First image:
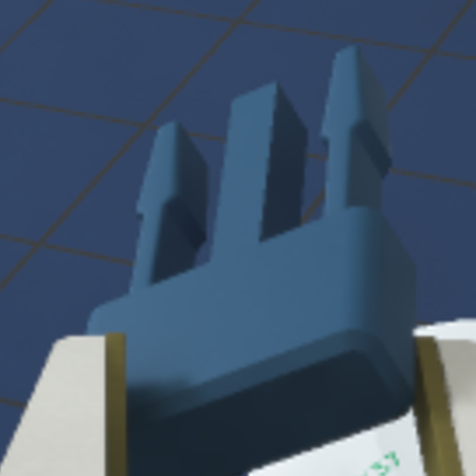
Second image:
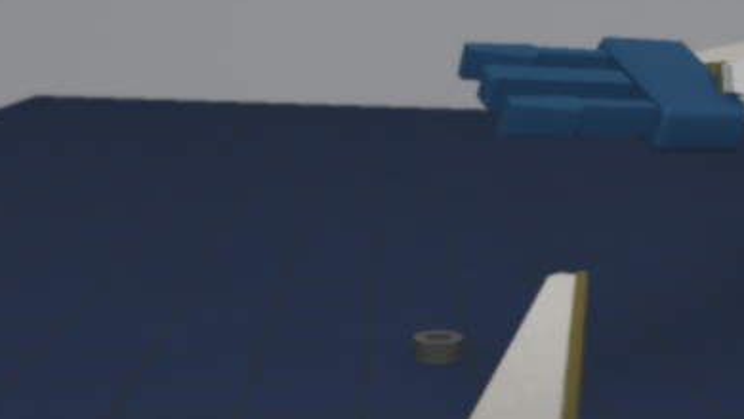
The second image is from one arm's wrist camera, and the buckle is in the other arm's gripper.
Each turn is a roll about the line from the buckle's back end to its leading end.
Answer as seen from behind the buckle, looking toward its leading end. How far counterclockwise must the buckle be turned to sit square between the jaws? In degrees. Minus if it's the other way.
-31

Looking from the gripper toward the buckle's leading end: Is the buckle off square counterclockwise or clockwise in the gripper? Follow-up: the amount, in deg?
31 degrees counterclockwise

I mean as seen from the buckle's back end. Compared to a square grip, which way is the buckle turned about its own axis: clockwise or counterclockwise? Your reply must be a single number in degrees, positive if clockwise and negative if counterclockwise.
-31
